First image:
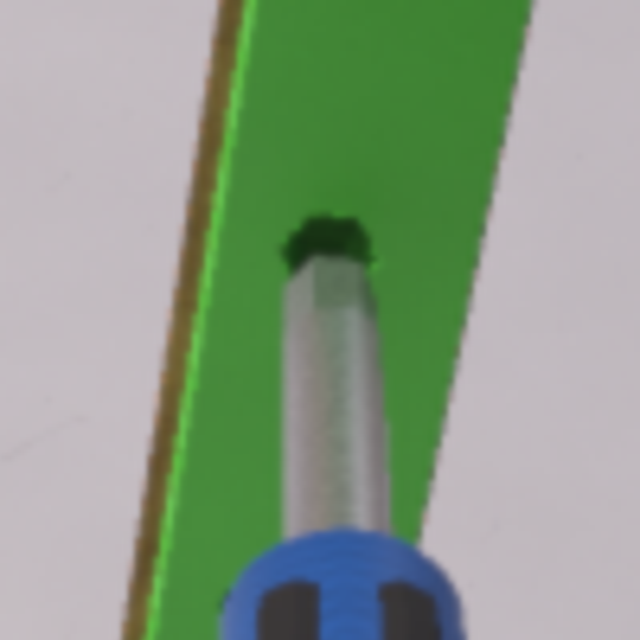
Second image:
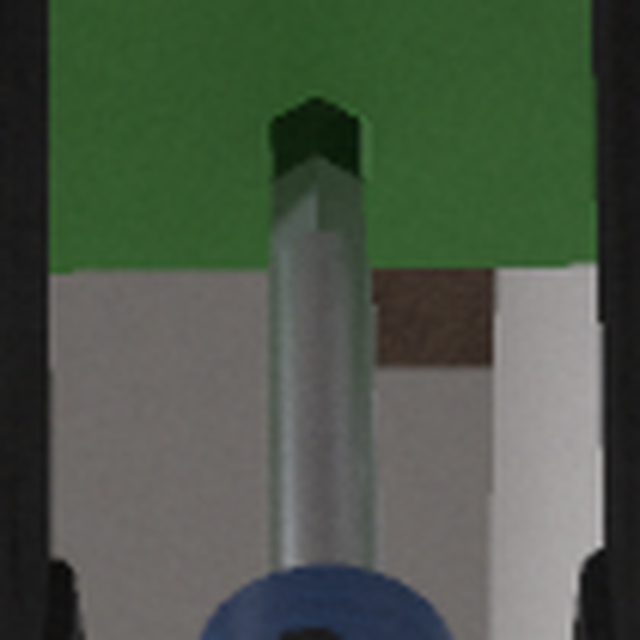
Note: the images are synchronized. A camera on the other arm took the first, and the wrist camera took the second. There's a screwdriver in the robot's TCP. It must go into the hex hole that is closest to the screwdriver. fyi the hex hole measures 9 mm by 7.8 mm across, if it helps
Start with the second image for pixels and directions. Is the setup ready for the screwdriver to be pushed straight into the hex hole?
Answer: Yes. It's lined up and straight, so push it straight in.

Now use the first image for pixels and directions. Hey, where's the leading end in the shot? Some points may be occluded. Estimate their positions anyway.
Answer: [330, 292]

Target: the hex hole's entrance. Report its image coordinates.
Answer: [329, 255]

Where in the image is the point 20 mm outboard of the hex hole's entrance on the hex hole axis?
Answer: [332, 366]

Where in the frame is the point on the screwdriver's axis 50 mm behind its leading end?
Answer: [341, 608]

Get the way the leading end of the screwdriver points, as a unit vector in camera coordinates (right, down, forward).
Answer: [0.06, -0.56, 0.83]

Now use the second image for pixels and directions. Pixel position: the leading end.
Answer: [317, 203]

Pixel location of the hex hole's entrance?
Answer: [316, 151]

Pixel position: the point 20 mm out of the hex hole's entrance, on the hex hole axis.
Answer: [318, 308]

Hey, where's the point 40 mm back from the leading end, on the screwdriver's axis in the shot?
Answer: [323, 546]

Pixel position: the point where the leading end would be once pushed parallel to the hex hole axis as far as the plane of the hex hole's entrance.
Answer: [317, 151]

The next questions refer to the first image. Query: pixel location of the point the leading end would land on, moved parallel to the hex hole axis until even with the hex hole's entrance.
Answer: [329, 255]
